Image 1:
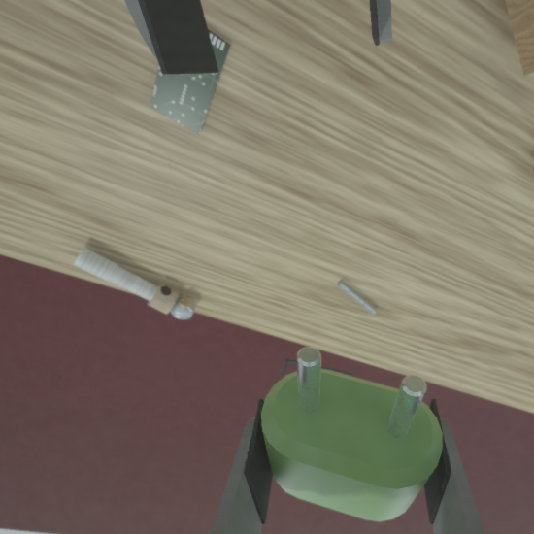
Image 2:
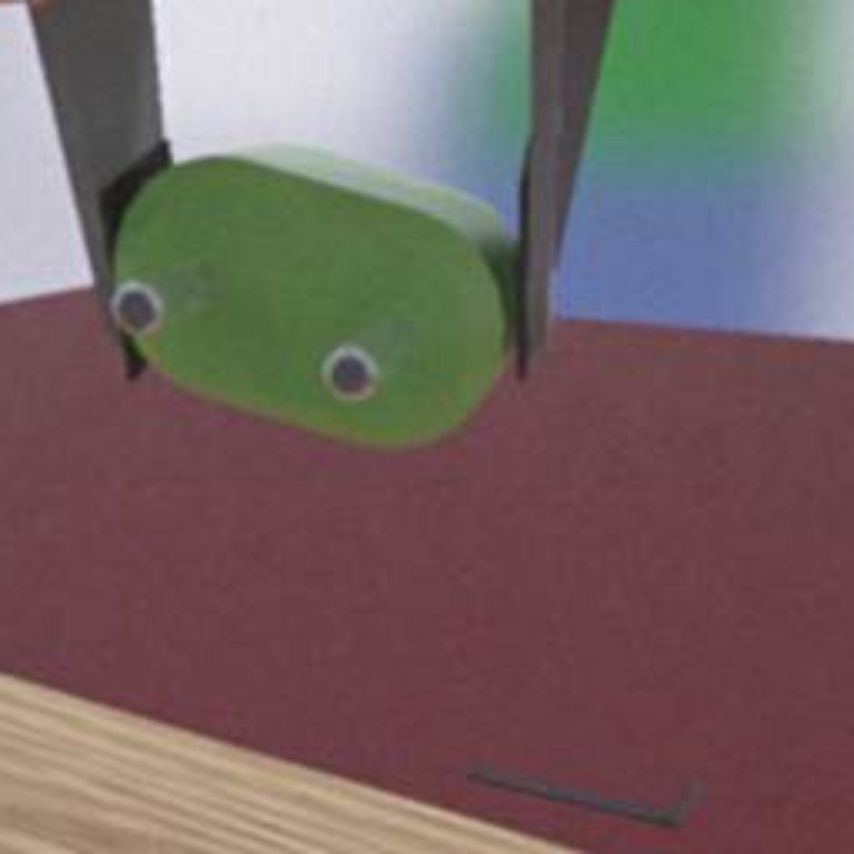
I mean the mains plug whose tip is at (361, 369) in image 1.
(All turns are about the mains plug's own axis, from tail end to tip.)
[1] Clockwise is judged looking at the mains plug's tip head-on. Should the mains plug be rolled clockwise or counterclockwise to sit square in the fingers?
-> Counterclockwise
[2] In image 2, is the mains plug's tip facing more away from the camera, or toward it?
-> Toward
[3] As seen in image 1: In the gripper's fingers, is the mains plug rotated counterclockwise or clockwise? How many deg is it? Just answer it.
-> Clockwise, 16°
